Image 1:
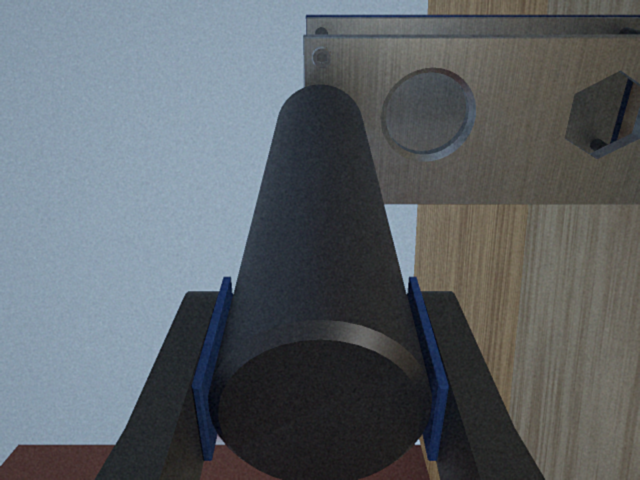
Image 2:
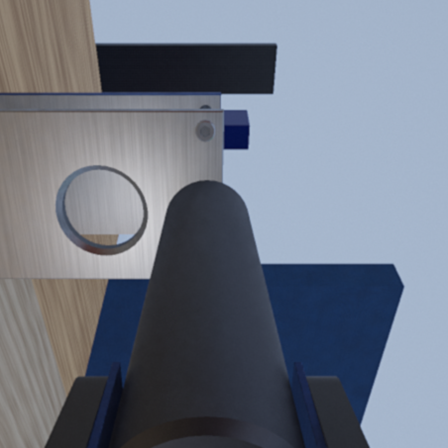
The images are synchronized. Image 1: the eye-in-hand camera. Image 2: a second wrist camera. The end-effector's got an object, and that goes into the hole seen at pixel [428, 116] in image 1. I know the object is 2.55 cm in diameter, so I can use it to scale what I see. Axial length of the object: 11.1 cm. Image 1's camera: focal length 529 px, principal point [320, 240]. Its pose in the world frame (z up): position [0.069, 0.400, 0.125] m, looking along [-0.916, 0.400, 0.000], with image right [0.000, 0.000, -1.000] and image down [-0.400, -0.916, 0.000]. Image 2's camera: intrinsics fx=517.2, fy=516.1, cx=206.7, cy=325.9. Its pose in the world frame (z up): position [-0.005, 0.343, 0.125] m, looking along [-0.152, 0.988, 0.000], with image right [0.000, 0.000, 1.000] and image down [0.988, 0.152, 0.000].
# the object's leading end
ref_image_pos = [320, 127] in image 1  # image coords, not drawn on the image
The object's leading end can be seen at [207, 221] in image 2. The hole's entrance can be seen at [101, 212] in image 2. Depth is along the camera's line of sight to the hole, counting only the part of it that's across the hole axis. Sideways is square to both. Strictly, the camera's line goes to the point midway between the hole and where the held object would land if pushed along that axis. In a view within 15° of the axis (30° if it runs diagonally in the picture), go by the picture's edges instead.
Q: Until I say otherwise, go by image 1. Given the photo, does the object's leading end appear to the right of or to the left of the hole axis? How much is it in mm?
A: 32 mm left
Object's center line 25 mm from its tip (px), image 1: [320, 156]
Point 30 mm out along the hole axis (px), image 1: [448, 148]
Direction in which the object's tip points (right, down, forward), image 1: [0.00, -0.48, 0.88]
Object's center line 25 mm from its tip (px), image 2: [207, 250]
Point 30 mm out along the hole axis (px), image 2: [82, 244]
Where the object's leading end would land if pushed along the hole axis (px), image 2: [207, 211]
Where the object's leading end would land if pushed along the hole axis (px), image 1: [320, 117]
